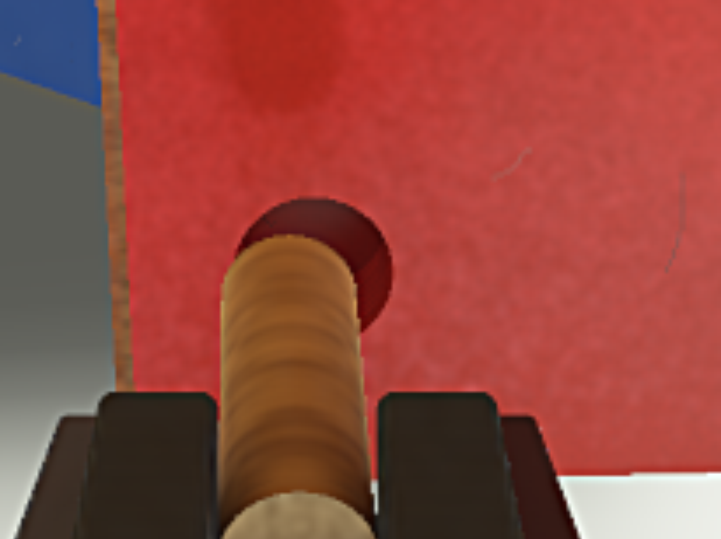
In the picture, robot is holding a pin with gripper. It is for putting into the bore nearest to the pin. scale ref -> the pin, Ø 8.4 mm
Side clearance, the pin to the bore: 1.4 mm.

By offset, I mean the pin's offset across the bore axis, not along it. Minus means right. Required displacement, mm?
-1.6 mm

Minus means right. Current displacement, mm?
1.6 mm

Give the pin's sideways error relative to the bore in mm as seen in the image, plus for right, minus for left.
-1.6 mm

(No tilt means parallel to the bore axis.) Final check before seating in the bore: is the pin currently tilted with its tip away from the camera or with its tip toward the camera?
It is tilted with its tip 6° toward the camera.

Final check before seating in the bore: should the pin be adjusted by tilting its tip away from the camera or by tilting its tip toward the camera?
It should be adjusted by tilting its tip 6° away from the camera.

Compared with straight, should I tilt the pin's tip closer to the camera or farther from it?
Farther from the camera.

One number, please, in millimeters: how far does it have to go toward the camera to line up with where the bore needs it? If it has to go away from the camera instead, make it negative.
-4.9 mm

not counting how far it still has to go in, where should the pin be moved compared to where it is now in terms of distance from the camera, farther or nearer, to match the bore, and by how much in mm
farther, 4.9 mm
